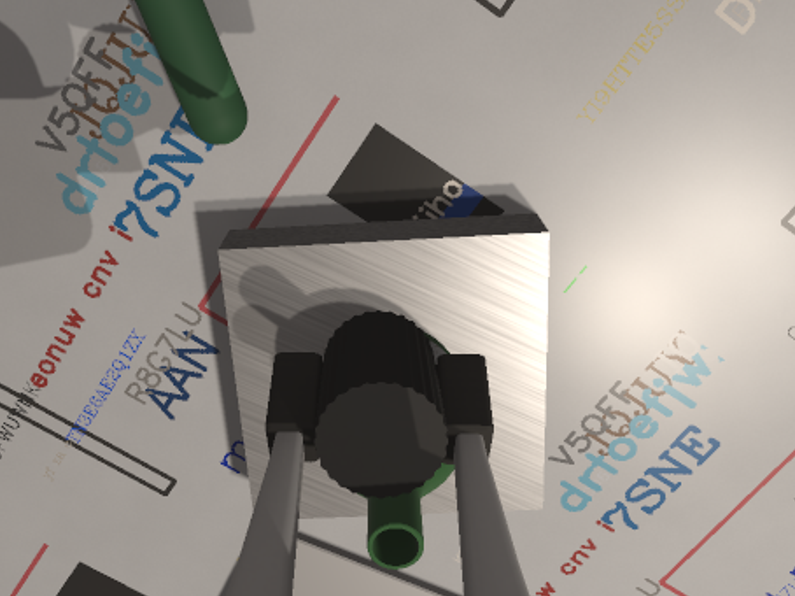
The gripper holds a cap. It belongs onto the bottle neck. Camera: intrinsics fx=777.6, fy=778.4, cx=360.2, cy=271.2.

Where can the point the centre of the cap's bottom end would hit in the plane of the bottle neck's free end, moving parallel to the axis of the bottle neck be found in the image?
(378, 336)
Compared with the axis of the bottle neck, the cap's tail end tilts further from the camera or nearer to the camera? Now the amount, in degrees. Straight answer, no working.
Nearer, 1.0°
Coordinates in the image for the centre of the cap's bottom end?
(378, 361)
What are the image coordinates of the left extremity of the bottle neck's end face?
(367, 547)
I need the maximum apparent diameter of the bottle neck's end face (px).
57 px
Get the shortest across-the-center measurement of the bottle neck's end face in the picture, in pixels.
46 px
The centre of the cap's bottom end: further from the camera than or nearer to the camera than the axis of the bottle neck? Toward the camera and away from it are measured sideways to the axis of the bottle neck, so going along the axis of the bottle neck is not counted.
Nearer
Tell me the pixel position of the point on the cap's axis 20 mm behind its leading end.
(380, 425)
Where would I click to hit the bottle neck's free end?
(395, 547)
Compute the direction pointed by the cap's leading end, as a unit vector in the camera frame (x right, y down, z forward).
[0.01, -0.34, 0.94]
